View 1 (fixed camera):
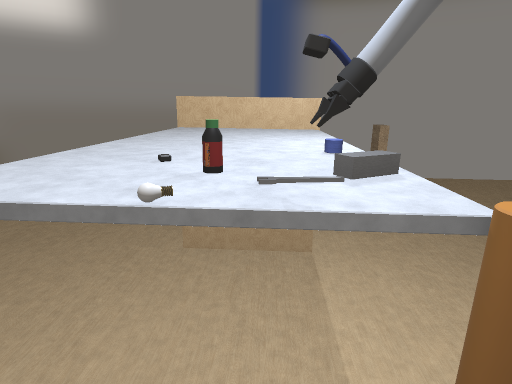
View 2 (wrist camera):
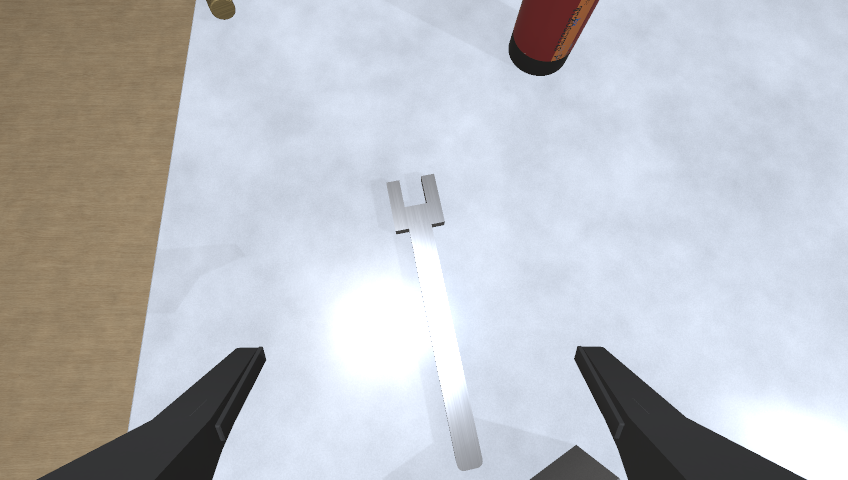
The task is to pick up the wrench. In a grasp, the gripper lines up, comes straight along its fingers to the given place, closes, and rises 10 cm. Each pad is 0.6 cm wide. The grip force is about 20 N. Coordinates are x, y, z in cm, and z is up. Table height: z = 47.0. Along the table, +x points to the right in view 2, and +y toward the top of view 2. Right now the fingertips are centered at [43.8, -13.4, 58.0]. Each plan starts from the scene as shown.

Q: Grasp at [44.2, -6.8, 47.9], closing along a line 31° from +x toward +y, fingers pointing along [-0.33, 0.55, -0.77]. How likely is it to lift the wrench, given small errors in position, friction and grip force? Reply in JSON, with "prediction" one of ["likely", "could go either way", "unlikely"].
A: {"prediction": "unlikely"}

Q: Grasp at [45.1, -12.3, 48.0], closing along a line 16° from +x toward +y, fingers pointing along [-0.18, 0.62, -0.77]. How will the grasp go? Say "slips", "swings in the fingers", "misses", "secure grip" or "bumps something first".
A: slips

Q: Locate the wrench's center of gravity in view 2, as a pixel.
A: [434, 298]
